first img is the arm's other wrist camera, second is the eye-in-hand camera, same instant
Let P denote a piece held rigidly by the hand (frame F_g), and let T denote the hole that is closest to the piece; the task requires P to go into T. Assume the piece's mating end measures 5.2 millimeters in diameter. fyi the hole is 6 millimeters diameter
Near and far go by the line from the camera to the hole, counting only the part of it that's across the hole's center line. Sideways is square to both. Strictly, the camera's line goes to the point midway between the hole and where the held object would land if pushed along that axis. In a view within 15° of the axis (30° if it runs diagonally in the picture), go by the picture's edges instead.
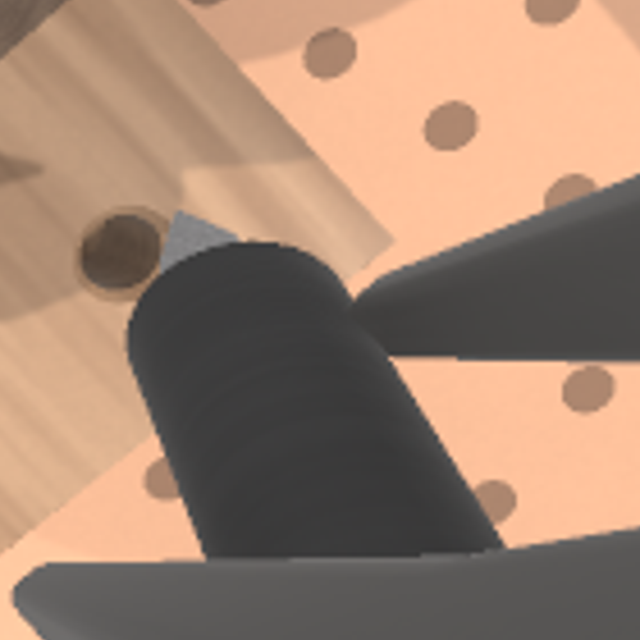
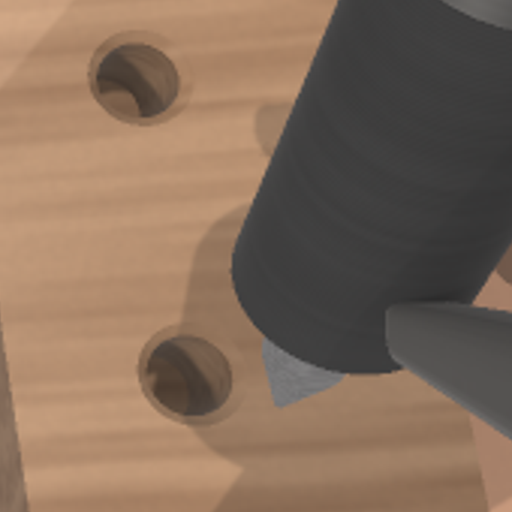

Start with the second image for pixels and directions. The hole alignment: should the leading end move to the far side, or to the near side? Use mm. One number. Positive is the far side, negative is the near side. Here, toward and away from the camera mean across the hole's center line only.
-1.9

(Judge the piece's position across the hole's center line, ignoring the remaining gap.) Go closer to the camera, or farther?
Closer.

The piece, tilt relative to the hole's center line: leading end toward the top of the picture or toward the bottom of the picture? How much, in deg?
17° down

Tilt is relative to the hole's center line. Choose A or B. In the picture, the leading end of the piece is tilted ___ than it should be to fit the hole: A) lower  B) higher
A
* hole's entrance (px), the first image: (125, 254)
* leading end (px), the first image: (179, 215)
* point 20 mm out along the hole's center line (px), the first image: (247, 308)
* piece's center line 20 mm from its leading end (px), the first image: (241, 338)
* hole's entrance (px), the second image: (192, 374)
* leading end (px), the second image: (279, 402)
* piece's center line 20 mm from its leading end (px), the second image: (348, 272)
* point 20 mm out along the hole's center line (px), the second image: (283, 335)
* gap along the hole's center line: 8.0 mm
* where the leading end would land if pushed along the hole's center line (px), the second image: (243, 414)
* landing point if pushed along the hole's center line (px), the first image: (134, 198)

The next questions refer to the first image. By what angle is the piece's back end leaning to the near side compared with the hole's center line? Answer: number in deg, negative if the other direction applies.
4
